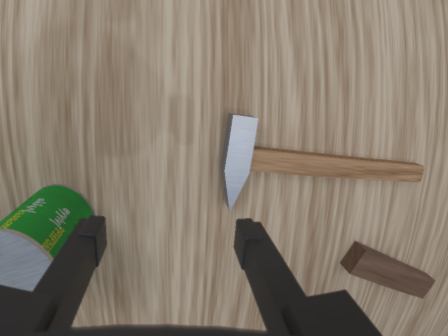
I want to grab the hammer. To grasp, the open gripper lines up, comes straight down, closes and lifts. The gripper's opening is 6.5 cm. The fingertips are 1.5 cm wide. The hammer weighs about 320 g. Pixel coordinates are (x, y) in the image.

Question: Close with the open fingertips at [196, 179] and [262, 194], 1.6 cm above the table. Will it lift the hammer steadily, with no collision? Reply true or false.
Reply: true
